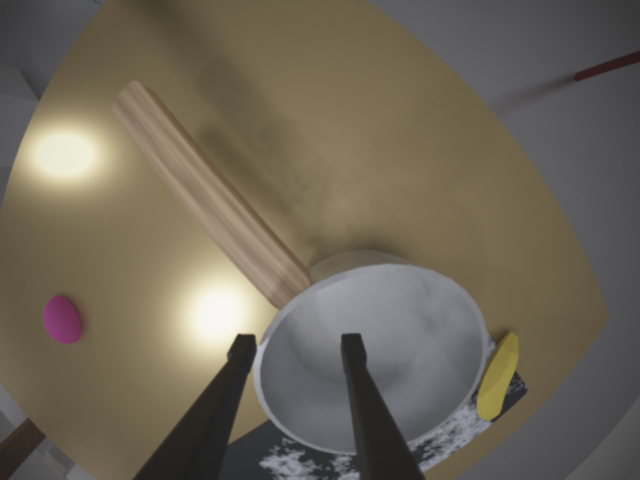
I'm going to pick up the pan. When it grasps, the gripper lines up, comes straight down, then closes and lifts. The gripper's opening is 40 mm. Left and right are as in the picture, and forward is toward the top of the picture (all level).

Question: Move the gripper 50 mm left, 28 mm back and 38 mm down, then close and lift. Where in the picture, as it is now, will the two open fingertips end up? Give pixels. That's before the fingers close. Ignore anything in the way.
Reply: (199, 345) and (256, 348)

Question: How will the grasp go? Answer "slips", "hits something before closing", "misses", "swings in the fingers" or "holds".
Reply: hits something before closing

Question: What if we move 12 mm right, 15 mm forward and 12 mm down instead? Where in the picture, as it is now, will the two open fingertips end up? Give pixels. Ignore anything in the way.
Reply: (282, 306) and (363, 304)

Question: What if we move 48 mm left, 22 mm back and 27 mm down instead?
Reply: (195, 345) and (255, 349)

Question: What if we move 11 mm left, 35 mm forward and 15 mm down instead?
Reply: (236, 264) and (317, 263)
